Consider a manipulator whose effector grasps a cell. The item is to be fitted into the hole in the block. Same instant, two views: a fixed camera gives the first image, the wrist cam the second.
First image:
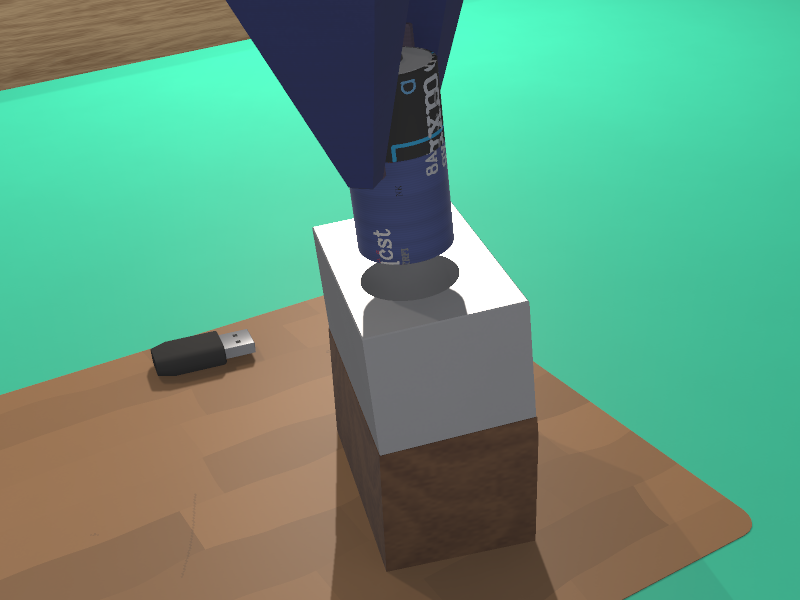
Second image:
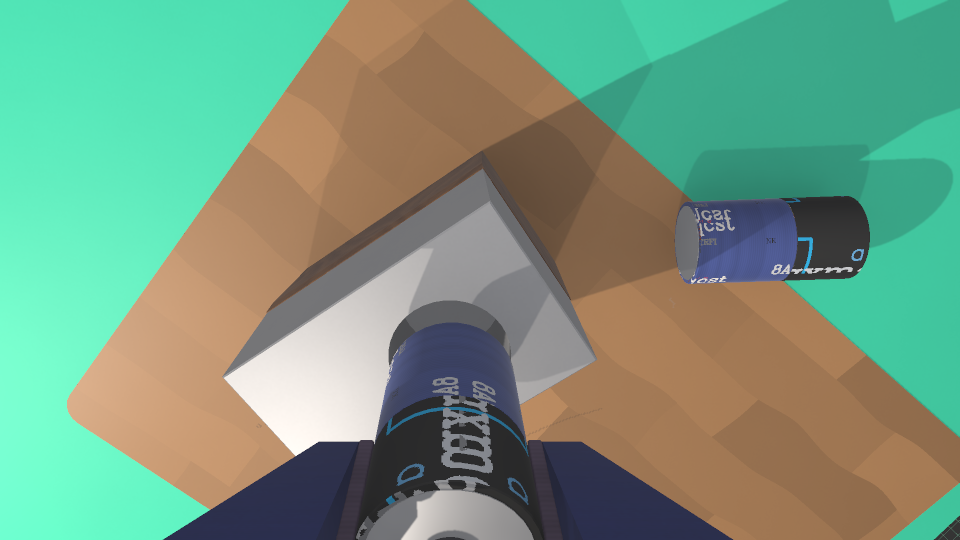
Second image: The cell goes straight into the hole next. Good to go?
Yes. It's lined up and straight, so guide it straight in.
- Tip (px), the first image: [406, 243]
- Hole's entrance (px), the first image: [409, 276]
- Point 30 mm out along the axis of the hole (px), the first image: [397, 175]
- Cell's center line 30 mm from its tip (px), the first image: [393, 138]
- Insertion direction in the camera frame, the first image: [0.11, 0.87, 0.49]
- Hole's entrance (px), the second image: [449, 357]
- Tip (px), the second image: [451, 379]
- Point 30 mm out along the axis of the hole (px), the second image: [448, 434]
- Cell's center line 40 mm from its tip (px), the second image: [450, 511]
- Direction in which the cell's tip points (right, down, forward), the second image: [-0.03, -0.34, 0.94]
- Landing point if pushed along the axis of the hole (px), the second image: [451, 356]
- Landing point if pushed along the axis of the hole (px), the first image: [410, 276]
